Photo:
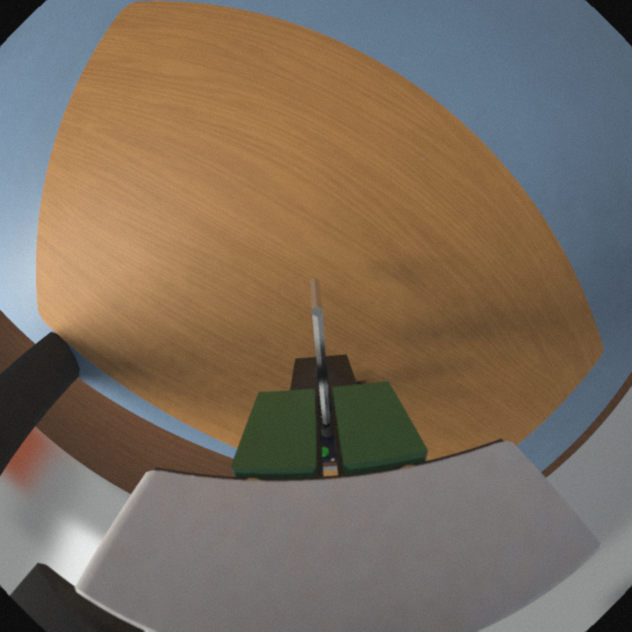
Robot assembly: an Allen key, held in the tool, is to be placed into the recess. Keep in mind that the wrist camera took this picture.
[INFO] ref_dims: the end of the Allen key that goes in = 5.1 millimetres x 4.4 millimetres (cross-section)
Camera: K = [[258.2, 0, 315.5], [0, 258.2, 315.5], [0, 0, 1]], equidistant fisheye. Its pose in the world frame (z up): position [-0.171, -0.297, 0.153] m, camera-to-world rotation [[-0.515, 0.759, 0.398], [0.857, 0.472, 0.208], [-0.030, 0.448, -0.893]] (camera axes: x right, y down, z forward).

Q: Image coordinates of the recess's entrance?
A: (326, 424)
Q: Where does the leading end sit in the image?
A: (326, 421)
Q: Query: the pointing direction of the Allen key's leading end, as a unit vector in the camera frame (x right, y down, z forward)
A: [0.08, 0.86, 0.51]
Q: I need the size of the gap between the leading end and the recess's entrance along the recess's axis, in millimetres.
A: 2
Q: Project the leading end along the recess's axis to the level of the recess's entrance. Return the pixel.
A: (326, 423)
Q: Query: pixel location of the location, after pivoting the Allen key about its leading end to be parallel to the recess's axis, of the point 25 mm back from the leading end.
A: (320, 393)
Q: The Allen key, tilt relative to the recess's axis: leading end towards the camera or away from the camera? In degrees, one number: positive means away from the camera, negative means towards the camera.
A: 5
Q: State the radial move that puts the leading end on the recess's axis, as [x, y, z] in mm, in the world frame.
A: [0.0, 0.0, 0.7]
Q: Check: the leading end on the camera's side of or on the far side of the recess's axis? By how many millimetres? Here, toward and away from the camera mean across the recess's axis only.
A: 1 mm to the far side
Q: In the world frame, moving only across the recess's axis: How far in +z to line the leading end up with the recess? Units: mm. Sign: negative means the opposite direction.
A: 1
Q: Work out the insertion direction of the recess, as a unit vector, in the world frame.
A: [0.77, 0.64, 0.00]
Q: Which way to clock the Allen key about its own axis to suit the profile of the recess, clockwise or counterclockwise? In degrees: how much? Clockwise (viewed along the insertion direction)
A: Hard to tell from this view: probably between 19° clockwise and 19° counterclockwise. I'd look again from closer, or from another side.
